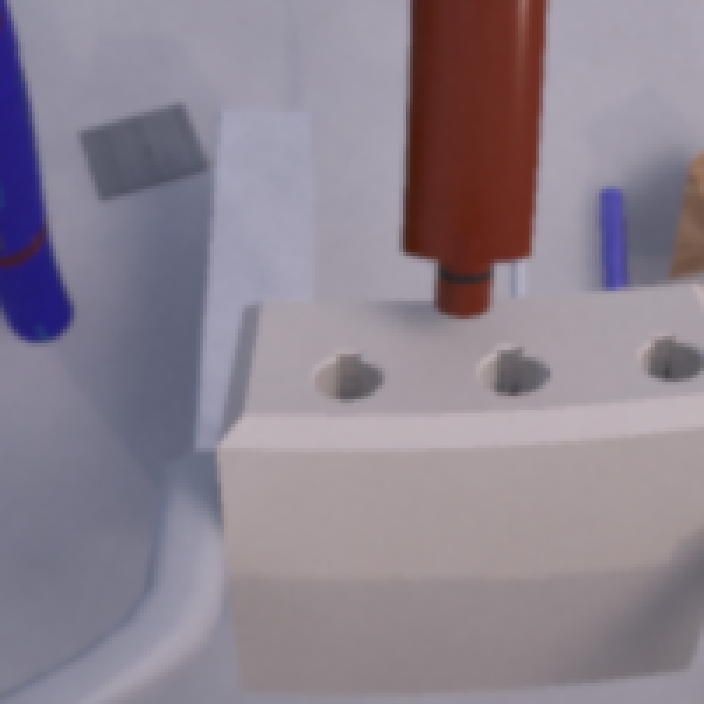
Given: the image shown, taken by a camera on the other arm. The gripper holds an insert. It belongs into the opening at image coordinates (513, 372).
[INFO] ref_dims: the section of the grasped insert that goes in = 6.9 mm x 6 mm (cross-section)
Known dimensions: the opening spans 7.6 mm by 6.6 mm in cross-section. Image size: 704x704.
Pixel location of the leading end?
(462, 306)
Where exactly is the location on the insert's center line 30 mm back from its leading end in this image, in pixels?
(478, 23)
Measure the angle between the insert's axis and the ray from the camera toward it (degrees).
64°
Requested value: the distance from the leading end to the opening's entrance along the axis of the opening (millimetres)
3.5 mm
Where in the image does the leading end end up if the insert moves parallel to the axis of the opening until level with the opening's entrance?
(460, 332)
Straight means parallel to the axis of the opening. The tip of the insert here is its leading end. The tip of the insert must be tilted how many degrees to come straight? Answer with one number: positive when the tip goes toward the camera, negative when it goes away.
-10°
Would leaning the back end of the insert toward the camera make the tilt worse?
No
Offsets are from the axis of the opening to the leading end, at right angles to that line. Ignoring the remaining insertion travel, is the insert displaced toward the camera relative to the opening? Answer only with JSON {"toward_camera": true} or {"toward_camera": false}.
{"toward_camera": false}
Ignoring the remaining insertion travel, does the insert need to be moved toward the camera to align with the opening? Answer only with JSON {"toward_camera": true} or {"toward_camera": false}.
{"toward_camera": true}
